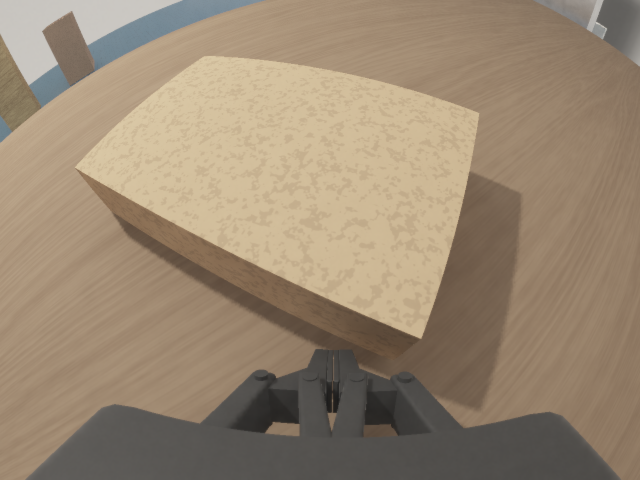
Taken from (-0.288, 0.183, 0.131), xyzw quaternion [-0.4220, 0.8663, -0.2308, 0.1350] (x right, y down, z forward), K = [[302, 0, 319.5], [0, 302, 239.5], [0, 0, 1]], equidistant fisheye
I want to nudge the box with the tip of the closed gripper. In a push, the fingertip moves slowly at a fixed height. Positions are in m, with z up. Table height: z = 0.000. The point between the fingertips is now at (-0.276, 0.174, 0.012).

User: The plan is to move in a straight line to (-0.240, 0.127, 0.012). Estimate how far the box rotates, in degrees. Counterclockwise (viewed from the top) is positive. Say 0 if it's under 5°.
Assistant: 18

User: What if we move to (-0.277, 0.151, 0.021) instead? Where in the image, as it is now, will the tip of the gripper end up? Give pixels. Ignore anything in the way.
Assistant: (384, 326)

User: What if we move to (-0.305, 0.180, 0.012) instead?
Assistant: (369, 432)
